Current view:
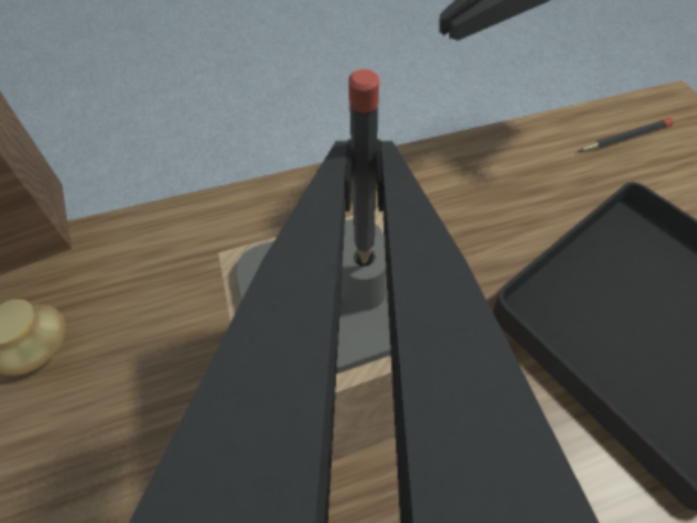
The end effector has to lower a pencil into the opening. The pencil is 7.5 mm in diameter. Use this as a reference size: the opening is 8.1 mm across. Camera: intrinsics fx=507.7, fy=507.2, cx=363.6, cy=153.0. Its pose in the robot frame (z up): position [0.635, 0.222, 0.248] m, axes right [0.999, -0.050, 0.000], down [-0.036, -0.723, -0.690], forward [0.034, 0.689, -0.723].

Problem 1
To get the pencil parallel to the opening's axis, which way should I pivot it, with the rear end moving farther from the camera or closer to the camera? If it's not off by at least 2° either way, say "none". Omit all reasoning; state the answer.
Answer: farther
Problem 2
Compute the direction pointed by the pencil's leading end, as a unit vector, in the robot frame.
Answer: [0.00, 0.07, -1.00]
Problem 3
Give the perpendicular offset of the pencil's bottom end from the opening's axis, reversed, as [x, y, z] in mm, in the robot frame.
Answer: [-0.1, 4.2, 0.0]
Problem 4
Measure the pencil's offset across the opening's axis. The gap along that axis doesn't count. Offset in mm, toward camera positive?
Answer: 4 mm
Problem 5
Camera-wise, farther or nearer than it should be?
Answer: Nearer
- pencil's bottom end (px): (364, 265)
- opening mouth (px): (363, 256)
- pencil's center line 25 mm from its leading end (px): (364, 232)
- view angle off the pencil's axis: 27°
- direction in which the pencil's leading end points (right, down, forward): [0.00, 0.64, 0.77]
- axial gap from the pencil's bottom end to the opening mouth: 0.0 cm
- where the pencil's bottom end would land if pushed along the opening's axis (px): (364, 266)
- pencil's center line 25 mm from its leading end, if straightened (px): (364, 227)
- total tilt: 4°
